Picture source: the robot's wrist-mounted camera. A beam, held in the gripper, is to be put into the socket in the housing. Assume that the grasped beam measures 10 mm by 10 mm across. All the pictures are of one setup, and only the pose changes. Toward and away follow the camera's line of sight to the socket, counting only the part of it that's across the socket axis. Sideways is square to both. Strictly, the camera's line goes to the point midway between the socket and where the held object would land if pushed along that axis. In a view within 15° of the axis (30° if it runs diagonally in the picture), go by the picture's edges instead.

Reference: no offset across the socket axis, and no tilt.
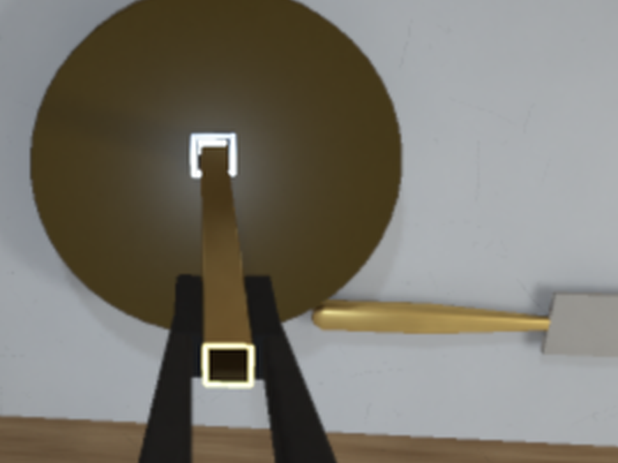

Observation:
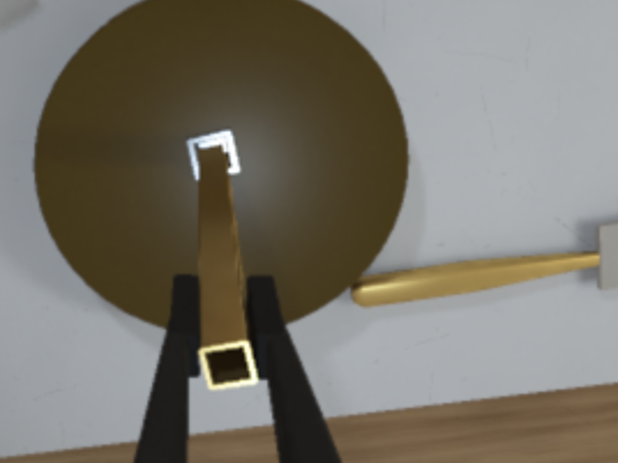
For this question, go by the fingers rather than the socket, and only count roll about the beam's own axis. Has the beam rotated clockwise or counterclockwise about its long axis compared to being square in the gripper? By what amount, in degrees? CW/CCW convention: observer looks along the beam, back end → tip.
12° counterclockwise
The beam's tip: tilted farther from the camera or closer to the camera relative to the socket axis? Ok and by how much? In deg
0°
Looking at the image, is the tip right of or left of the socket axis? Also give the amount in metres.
0.000 m
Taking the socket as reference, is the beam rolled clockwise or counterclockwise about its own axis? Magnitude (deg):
0°
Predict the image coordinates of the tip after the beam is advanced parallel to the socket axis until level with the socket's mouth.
x=213, y=155

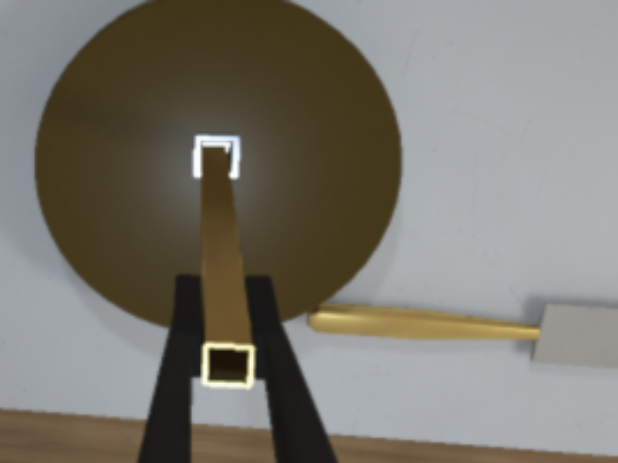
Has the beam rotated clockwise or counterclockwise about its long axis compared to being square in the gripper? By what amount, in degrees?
3° clockwise
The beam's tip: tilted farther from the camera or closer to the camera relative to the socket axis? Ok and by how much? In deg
0°
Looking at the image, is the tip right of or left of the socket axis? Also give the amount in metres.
0.001 m left
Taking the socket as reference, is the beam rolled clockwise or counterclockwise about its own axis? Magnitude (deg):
1° clockwise
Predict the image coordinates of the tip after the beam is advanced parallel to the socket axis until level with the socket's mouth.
x=213, y=152

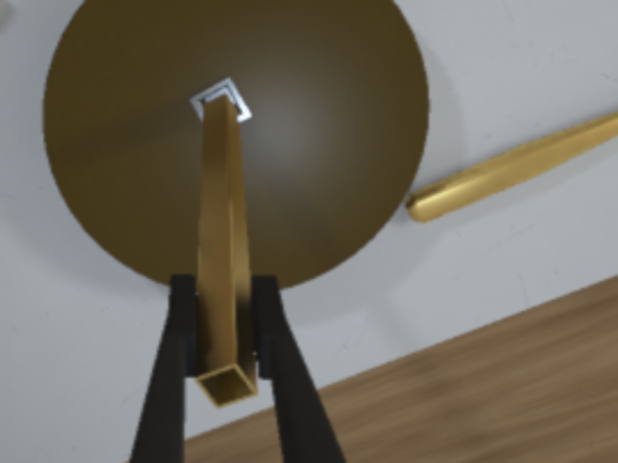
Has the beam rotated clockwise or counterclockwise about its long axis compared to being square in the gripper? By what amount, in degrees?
29° counterclockwise
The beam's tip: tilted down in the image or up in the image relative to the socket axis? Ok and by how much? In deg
11° up
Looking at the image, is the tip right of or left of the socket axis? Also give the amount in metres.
0.000 m
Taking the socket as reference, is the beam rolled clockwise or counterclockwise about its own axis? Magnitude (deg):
1° counterclockwise
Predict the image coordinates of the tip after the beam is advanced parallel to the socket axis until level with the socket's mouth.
x=220, y=106

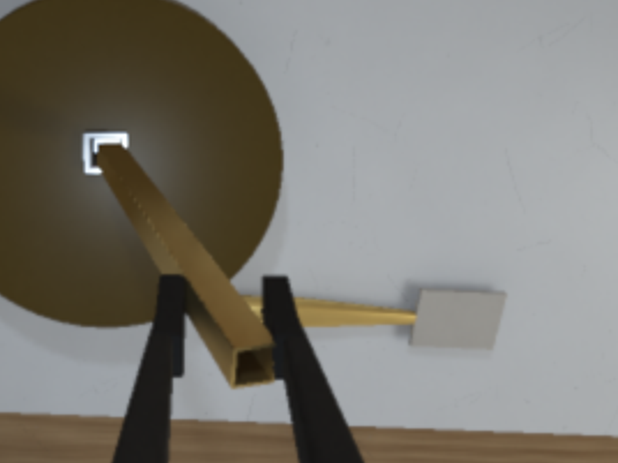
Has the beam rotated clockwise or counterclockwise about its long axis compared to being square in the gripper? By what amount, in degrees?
4° clockwise
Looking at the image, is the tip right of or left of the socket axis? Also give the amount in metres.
0.002 m right
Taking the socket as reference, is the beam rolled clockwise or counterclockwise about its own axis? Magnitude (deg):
0°
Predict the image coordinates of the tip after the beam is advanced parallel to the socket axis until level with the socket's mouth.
x=110, y=144

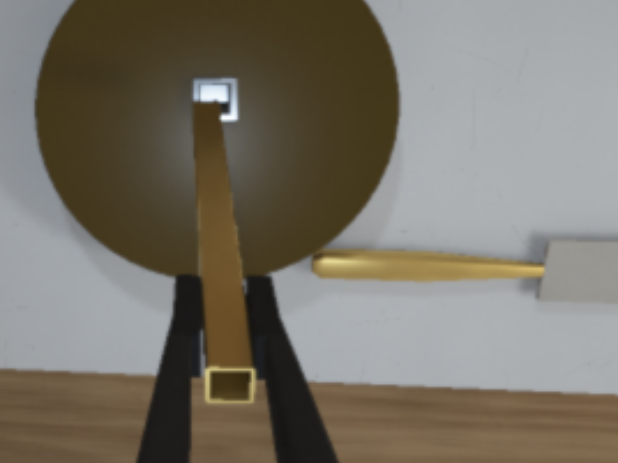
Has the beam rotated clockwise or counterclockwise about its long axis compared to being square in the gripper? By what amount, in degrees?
1° clockwise
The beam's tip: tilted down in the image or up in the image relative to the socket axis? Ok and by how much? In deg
10° up
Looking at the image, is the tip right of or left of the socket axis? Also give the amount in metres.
0.004 m left
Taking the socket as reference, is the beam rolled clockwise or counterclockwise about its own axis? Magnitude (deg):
0°
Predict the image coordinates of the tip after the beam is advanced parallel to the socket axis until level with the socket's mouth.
x=205, y=100

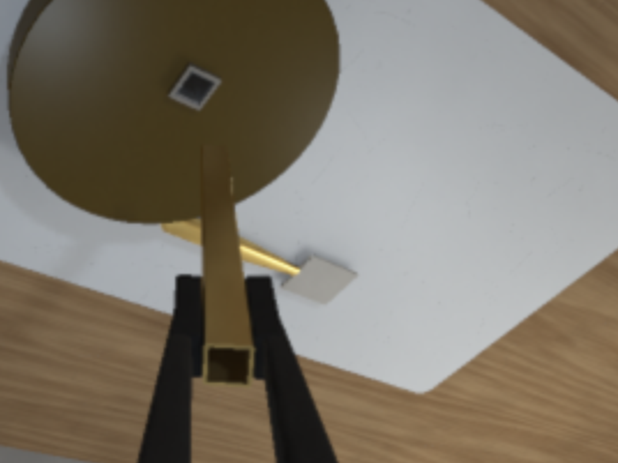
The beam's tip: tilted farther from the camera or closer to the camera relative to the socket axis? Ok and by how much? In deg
24° farther
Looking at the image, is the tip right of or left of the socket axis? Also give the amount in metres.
0.004 m left
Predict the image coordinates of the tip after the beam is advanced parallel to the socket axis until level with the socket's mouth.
x=188, y=98

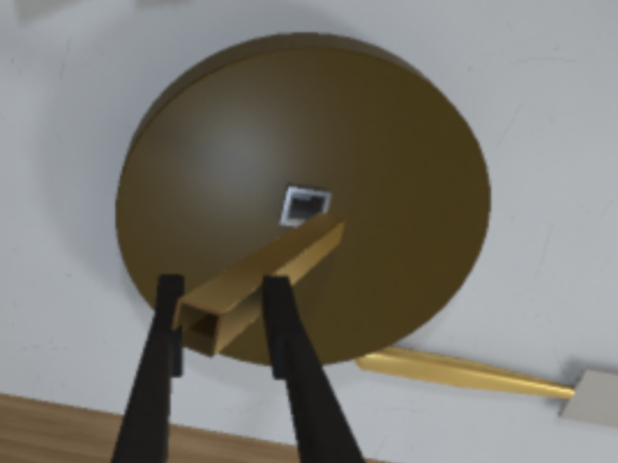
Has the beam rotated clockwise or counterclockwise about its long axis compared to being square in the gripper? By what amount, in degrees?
14° clockwise
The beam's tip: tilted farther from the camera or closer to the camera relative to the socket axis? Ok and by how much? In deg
25° farther
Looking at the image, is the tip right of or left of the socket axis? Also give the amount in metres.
0.007 m right
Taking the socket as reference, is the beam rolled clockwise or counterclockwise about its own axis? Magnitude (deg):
0°
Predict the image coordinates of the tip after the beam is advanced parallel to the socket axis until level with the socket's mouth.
x=324, y=211
